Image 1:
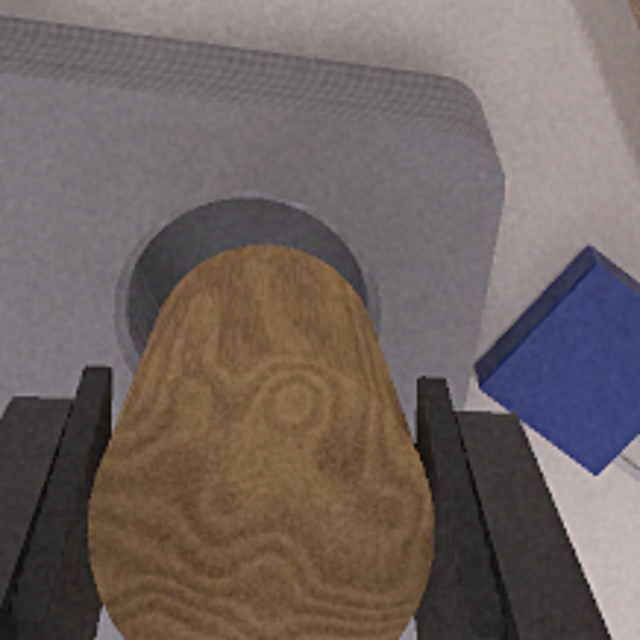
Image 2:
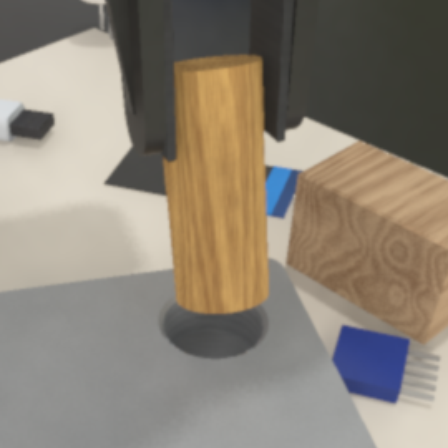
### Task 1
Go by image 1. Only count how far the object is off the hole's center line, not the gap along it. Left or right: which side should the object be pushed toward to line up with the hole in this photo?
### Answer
left

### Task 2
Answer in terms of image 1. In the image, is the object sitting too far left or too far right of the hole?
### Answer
Right

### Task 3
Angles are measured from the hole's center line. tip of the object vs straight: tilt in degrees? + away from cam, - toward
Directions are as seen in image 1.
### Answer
+18°
